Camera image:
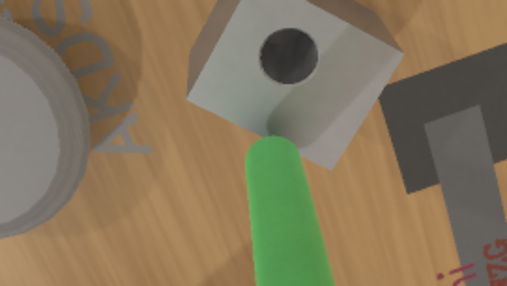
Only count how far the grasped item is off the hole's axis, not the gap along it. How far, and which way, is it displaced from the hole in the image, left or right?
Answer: 8.4 mm left
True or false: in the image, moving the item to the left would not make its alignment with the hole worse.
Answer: False
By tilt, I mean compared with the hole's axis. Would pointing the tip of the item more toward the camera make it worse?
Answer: No
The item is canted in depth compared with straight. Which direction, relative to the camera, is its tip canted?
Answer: Away from the camera
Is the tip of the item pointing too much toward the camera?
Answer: No
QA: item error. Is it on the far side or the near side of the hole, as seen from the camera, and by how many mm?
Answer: Far side, 20.9 mm
